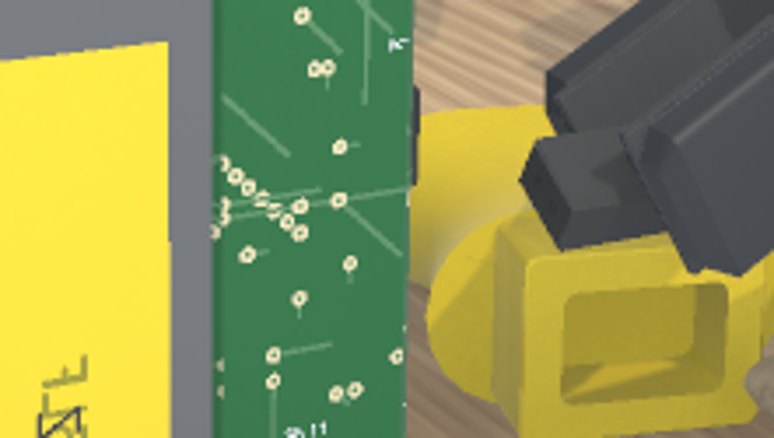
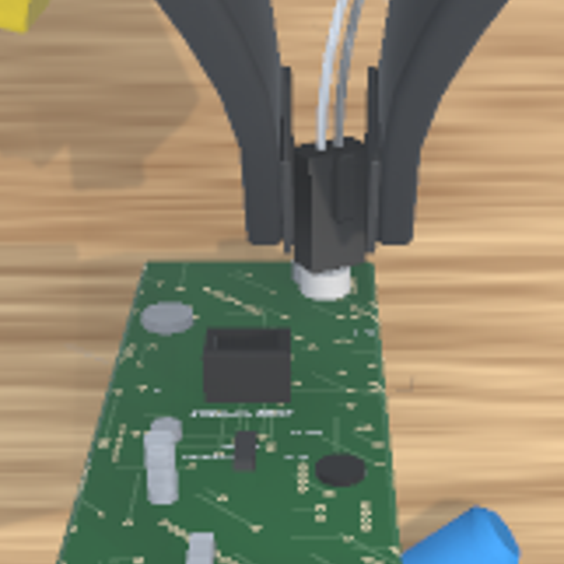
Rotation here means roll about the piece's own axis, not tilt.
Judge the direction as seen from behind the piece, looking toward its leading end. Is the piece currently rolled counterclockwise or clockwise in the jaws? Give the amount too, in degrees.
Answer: 30° counterclockwise
